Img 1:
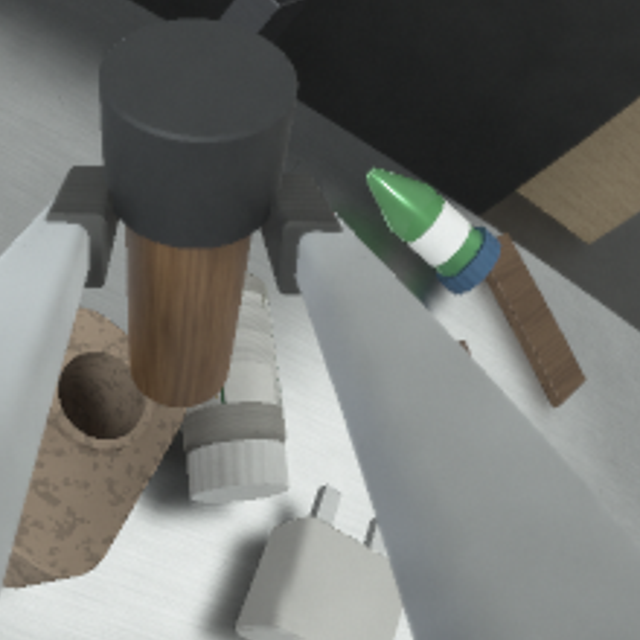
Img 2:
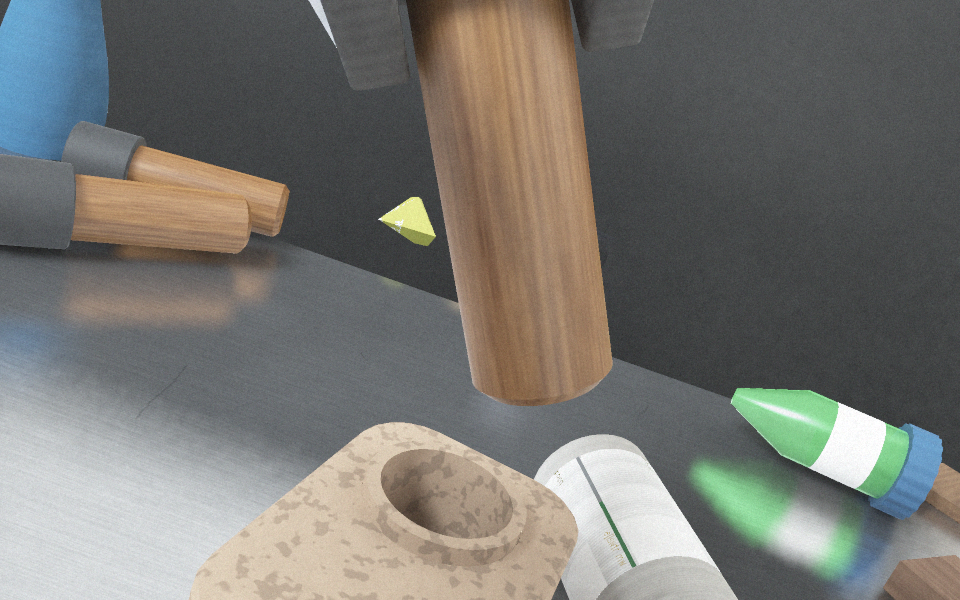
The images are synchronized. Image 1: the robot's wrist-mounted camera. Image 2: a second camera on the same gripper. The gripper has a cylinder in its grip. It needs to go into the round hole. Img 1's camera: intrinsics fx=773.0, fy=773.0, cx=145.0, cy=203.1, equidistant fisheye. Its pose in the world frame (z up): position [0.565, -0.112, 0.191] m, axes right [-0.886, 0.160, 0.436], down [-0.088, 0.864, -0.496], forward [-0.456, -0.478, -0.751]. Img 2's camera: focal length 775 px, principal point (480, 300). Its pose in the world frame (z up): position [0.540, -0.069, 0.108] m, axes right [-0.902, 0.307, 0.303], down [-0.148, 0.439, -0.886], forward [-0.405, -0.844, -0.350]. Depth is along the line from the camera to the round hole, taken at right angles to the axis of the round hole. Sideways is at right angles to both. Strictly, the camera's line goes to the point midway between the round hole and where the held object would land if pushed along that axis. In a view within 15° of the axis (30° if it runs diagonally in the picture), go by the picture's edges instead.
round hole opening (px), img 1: (101, 394)
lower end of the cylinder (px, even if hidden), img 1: (179, 368)
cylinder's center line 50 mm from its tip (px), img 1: (190, 200)
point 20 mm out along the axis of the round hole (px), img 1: (140, 365)
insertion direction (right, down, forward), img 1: [-0.44, 0.50, 0.75]
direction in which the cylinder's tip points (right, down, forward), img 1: [0.00, 0.68, 0.73]
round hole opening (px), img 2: (447, 490)
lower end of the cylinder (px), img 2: (543, 381)
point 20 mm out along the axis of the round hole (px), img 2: (488, 377)
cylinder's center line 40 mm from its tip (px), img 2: (501, 97)
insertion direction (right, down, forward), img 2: [-0.30, 0.89, 0.35]
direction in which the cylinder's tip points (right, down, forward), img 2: [0.16, 0.95, 0.27]
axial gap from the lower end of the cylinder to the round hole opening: 21.1 mm
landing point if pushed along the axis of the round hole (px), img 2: (497, 497)
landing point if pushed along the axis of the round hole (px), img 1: (135, 398)

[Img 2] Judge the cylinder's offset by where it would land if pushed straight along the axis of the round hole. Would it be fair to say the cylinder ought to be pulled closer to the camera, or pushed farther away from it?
pulled

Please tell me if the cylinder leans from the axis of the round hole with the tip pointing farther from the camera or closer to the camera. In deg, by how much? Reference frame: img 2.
0 deg

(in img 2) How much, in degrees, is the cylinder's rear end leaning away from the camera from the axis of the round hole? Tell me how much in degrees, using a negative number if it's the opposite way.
0

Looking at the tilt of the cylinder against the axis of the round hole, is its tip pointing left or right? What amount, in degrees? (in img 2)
right, 27 deg

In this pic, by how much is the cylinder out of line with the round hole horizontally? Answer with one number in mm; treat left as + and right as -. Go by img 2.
-7.5 mm

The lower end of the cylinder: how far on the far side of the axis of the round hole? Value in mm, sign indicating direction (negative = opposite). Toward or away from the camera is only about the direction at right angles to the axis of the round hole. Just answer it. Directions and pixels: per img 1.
6.4

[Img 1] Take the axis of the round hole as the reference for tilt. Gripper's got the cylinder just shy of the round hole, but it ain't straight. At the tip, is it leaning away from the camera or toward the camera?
Away

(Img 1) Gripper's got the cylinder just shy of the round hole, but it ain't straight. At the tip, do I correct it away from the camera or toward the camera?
Toward
